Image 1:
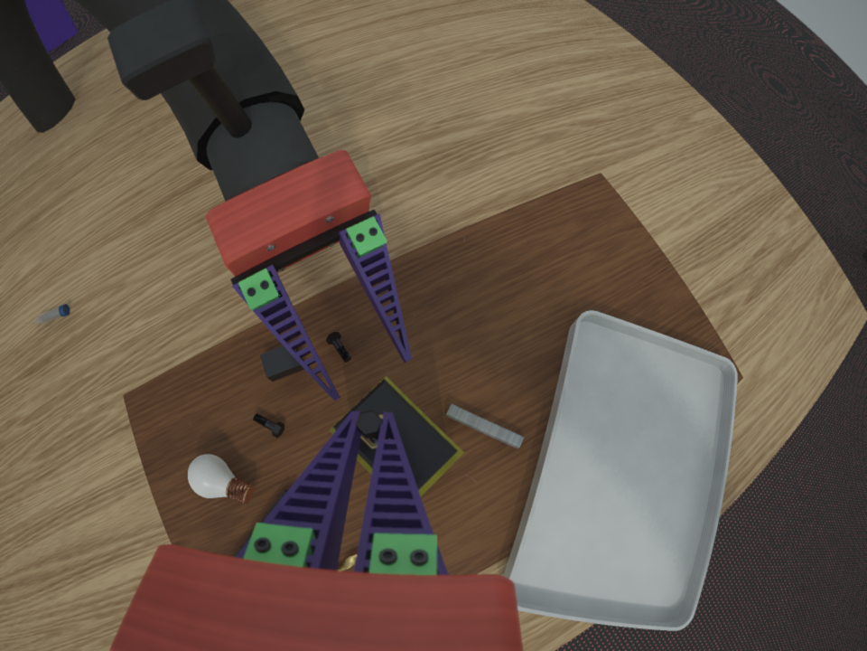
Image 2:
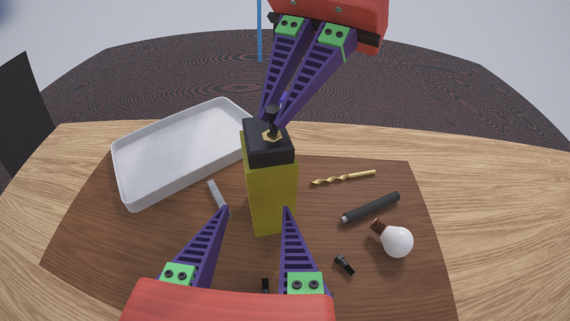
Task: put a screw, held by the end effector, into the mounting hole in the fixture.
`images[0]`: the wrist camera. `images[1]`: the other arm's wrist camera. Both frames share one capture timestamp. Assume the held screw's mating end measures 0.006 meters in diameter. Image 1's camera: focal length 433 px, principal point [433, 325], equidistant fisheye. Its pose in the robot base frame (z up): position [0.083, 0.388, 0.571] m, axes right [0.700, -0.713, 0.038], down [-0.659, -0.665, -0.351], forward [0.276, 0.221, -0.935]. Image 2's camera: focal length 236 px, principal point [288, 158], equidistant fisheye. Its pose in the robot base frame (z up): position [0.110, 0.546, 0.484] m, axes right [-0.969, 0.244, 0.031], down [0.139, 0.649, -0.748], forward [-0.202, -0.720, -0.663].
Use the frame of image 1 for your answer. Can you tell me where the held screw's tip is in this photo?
[376, 436]
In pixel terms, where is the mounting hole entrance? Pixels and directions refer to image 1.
[376, 431]
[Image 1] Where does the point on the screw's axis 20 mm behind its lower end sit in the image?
[369, 423]
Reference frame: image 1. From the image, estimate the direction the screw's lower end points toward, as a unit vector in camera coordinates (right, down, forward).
[0.01, 0.48, 0.87]
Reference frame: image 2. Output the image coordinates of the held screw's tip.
[274, 132]
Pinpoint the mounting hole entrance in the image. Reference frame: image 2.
[271, 134]
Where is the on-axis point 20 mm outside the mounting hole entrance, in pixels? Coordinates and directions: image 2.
[271, 109]
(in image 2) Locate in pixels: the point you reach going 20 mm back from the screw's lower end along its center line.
[272, 109]
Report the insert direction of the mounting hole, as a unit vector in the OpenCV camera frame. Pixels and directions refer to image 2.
[-0.03, 0.75, 0.66]
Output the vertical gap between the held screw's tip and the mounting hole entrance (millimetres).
0.6 mm
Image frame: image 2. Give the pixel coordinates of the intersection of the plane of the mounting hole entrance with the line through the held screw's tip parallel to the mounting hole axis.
[274, 132]
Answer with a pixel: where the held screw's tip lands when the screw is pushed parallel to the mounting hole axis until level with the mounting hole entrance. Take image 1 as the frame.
[376, 437]
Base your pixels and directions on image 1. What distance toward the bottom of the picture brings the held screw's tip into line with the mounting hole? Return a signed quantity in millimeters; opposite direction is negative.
-2.5
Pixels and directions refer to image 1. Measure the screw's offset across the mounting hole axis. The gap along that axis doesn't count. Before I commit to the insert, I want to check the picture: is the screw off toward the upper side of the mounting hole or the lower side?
It's off toward the lower side in the picture.
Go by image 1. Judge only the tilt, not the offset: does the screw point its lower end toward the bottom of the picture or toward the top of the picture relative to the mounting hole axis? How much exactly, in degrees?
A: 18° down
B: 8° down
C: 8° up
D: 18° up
B
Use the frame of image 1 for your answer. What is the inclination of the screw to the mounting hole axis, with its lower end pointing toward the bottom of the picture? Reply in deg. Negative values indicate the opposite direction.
8
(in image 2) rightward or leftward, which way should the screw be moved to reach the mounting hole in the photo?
leftward
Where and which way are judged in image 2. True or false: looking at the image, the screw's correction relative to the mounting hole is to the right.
False
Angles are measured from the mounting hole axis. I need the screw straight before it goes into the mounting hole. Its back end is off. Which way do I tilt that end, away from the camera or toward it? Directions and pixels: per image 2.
Away from the camera.
